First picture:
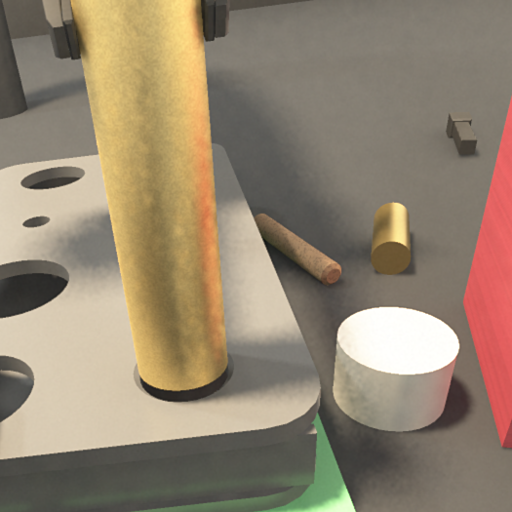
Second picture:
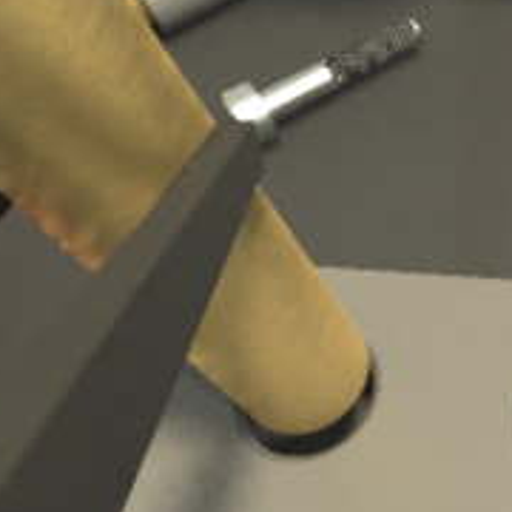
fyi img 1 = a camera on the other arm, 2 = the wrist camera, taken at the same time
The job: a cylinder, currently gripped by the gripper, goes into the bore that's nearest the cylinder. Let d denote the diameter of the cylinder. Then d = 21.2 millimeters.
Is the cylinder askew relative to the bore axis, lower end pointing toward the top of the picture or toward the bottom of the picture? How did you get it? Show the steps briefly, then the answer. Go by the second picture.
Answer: Lower end at [305, 371]
50 mm back along its center line: [190, 240]
If it were straight, that would be at [197, 218]
The difference has a component of 22.0 px toward the bottom of the picture
At about 6.96 px/mm, that's 22.0 / 6.96 = 3.2 mm
Its tail end leans asin(3.2 / 50) = 4° that way, so its lower end points toward the top of the picture
So: Up
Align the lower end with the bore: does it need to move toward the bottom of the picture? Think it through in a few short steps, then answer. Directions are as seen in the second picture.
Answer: Lower end at [305, 371], bore at [307, 390]
Gap along the axis ≈ 3.2 mm
Pushed straight in, it lands at [310, 379]
Its miss has a component of 12.1 px toward the top of the picture
Scale that way ≈ 5.72 px/mm
Offset = 12.1 / 5.72 = 2.1 mm
So: Yes
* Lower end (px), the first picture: [182, 363]
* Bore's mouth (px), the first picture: [183, 368]
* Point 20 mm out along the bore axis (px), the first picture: [174, 297]
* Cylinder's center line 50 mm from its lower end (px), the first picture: [154, 143]
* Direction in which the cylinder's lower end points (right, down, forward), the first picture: [0.11, 0.83, 0.54]
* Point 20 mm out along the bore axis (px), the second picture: [271, 340]
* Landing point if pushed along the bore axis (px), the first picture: [184, 373]
